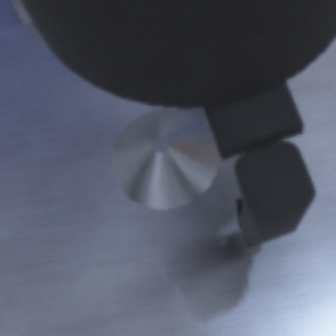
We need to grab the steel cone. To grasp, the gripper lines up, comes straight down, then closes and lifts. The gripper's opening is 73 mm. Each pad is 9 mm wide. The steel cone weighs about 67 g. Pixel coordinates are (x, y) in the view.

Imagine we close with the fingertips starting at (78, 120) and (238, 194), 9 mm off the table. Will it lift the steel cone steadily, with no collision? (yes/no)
no
